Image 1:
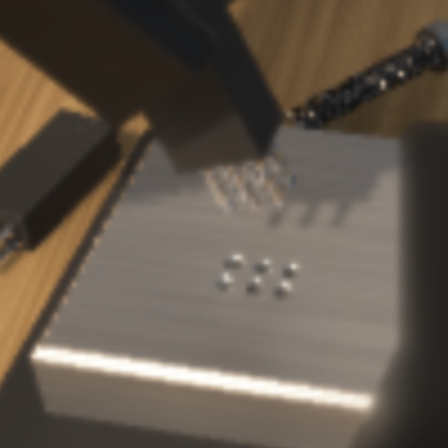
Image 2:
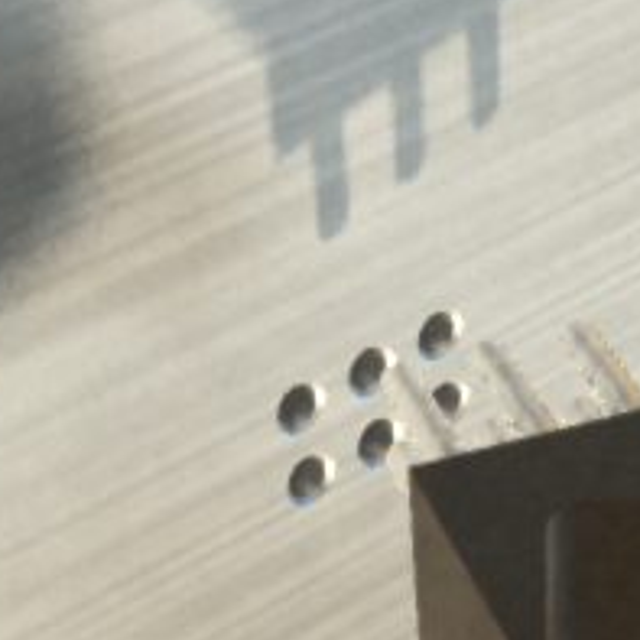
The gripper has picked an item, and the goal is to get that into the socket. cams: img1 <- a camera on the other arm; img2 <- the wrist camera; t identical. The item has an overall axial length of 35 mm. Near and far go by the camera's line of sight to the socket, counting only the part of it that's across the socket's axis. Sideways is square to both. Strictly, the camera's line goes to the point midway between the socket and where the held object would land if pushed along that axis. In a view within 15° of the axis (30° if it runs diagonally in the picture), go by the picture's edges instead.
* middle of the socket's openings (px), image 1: (258, 276)
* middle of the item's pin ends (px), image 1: (260, 196)
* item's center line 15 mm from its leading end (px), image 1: (205, 98)
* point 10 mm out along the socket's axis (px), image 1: (249, 214)
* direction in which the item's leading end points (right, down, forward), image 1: [0.36, 0.76, 0.54]
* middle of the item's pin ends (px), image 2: (490, 394)
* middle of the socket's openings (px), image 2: (375, 406)
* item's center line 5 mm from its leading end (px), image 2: (539, 470)
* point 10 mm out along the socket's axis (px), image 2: (538, 515)
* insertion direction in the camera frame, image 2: [-0.66, -0.38, 0.65]
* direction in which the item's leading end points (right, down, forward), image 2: [-0.37, -0.50, 0.78]
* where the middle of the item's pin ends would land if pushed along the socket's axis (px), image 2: (355, 307)
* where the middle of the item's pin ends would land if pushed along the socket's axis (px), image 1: (266, 248)

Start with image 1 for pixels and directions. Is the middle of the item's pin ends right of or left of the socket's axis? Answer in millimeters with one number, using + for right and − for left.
1

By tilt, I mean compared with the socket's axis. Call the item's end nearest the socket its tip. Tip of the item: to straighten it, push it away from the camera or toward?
Away

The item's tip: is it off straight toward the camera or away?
Toward, by 7°.

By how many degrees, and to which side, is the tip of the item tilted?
18° to the right

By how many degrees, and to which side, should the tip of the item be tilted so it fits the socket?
18° to the left

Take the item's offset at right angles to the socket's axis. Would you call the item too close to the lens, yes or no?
No

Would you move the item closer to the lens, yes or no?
Yes

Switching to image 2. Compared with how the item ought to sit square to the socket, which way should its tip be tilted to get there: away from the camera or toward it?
Toward it

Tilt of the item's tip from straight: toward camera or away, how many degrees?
Away, 12°
